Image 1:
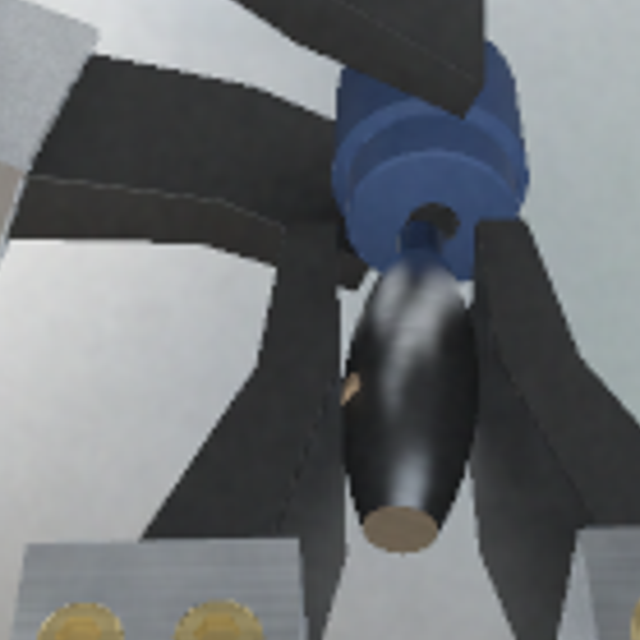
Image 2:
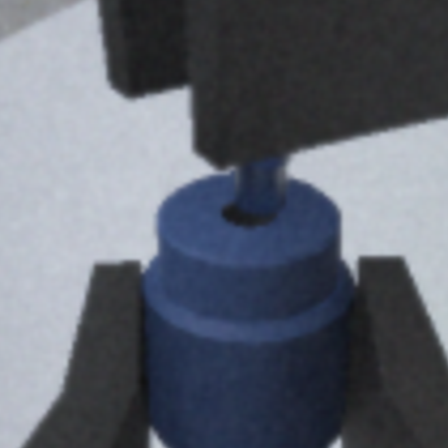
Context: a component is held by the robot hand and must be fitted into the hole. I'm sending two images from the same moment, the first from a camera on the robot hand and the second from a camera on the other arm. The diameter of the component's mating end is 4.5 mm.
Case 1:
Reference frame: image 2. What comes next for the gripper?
Swing the component's rear end 3 deg to the far side, pivoting on its leading end. Move the component 0.9 mm left and 0.8 mm to the far side. Then push it straight in.
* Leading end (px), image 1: [421, 238]
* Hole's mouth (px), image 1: [432, 224]
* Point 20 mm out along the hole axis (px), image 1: [438, 370]
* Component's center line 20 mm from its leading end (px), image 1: [410, 387]
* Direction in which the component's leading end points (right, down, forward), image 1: [0.11, -0.76, 0.65]
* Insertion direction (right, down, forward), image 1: [0.04, -0.76, 0.65]
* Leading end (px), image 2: [259, 201]
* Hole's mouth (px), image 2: [249, 212]
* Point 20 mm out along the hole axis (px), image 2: [249, 0]
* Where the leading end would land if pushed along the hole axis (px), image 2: [259, 217]
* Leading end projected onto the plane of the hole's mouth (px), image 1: [420, 227]

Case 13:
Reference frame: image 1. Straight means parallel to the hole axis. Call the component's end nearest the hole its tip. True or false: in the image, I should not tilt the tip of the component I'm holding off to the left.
False

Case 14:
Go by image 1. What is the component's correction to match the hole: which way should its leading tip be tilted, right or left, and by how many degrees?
Left, 4 degrees
